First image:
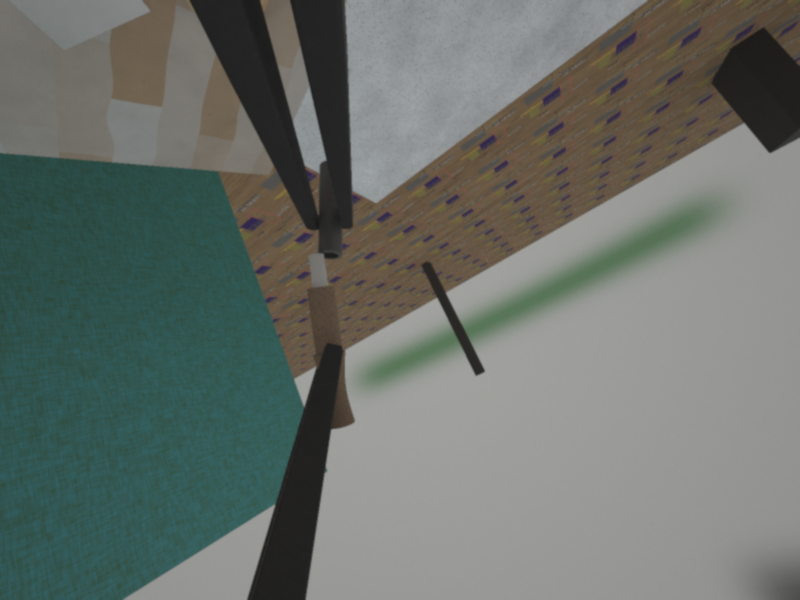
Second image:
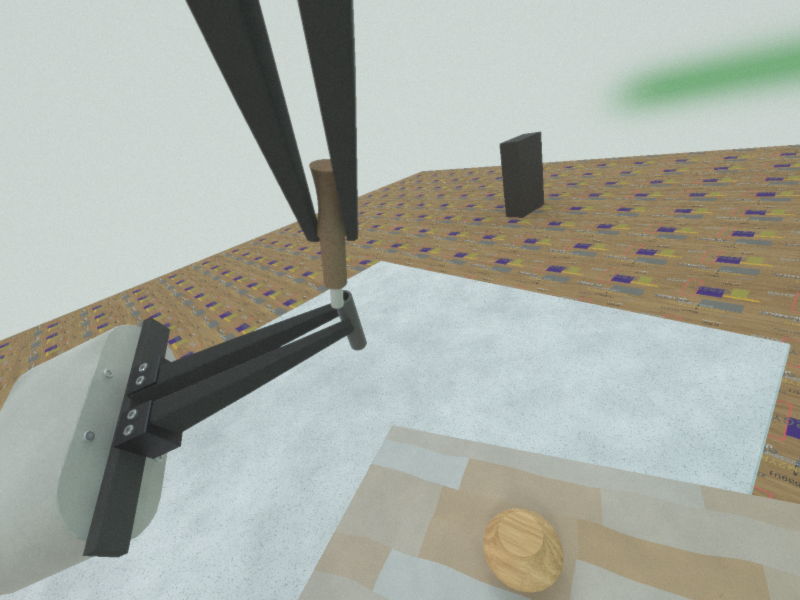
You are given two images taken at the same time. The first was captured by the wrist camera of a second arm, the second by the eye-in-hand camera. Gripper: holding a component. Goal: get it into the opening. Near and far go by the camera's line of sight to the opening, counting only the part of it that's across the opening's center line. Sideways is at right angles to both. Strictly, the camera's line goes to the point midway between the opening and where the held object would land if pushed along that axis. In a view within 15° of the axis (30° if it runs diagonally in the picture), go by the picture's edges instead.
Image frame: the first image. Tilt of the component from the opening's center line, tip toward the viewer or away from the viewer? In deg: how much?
toward, 10 deg
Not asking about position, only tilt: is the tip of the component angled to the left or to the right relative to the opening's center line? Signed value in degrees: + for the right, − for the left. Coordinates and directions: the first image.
-8
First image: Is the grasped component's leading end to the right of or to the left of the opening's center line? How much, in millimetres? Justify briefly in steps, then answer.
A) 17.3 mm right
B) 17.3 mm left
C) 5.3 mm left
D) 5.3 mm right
Tip at (316, 254), opening at (330, 255)
Gap along the axis ≈ 0.7 mm
Pushed straight in, it lands at (316, 253)
Its miss has a component of 14.1 px to the left
Scale that way ≈ 2.68 px/mm
Offset = 14.1 / 2.68 = 5.3 mm
=> C
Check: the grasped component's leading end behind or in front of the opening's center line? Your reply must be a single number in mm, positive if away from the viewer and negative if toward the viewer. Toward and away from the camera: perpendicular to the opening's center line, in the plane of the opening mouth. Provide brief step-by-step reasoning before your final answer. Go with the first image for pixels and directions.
The first image: tip at (316, 254), opening at (330, 255)
The second image: tip at (337, 304), opening at (342, 296)
Let g be the gap along the axis, d the offset away from the first image's camera, and s the offset to the right in the first image
s ≈ -5.3 mm
In the first image it looks -0.1 mm out along the axis: 0.93 g + 0.36 d + 0.01 s = -0.1
In the second image it looks -3.3 mm across the axis (right is positive): 0.97 d + 0.25 s = -3.3
Solving: g = 0.7 mm, d = -2.0 mm
=> -2.0
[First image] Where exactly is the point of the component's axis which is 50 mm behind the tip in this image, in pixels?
(334, 387)
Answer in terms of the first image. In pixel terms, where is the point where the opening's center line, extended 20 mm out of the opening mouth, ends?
(329, 306)
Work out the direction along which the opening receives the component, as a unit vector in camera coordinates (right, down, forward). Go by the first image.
[-0.04, -0.97, 0.25]
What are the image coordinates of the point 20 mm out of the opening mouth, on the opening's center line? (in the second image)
(331, 265)
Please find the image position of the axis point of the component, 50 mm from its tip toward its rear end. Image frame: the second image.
(329, 201)
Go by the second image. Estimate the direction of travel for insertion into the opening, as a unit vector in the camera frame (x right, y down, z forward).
[0.11, 0.65, 0.75]
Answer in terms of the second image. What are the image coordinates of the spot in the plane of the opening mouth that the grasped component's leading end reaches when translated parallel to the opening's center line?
(337, 305)
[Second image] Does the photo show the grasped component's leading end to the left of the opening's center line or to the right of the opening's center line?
left
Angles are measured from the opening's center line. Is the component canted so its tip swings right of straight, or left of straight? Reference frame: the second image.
Left
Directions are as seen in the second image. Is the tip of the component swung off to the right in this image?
No.
